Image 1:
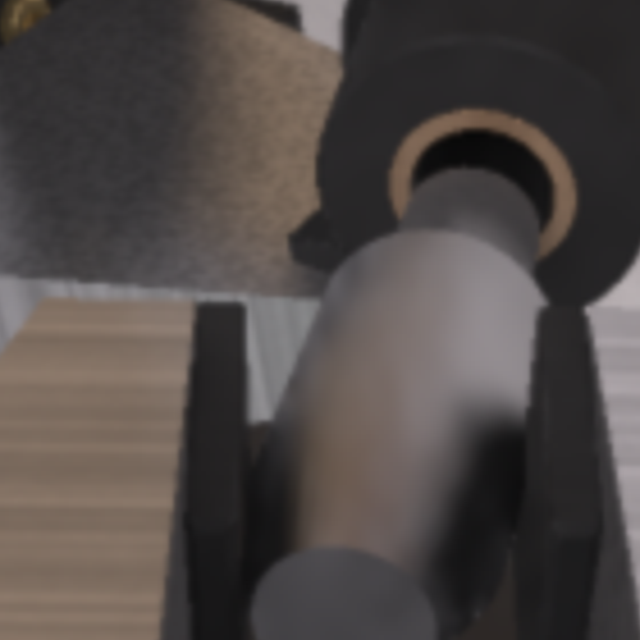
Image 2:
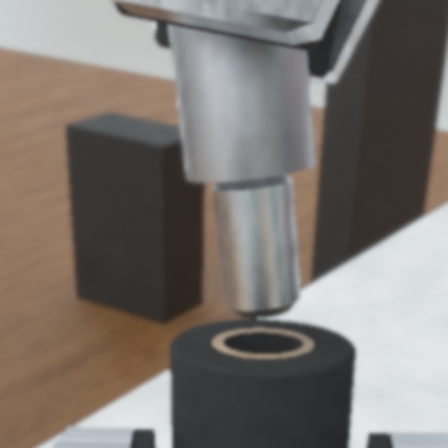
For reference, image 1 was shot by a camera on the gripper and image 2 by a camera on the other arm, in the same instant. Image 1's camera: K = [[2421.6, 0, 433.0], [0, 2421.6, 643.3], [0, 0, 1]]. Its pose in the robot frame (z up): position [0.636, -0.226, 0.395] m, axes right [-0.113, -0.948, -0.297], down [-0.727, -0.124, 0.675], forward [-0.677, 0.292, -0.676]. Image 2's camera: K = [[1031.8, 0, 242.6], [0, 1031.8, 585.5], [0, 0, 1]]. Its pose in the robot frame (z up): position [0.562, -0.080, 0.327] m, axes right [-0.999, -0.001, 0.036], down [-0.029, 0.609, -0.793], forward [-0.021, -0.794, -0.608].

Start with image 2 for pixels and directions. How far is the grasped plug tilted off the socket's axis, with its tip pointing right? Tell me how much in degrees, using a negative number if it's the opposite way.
+7
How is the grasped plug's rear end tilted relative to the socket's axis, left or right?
left
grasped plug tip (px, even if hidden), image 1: (473, 224)
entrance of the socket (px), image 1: (482, 192)
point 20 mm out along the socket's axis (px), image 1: (424, 397)
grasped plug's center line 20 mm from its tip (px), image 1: (417, 396)
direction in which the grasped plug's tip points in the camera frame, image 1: [0.16, -0.58, 0.80]
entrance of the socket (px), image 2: (263, 343)
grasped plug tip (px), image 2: (263, 311)
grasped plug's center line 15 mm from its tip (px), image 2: (249, 160)
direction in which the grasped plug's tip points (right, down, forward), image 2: [0.10, 0.88, 0.47]
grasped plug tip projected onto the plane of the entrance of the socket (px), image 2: (262, 343)
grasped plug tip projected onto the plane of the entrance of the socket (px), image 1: (482, 192)
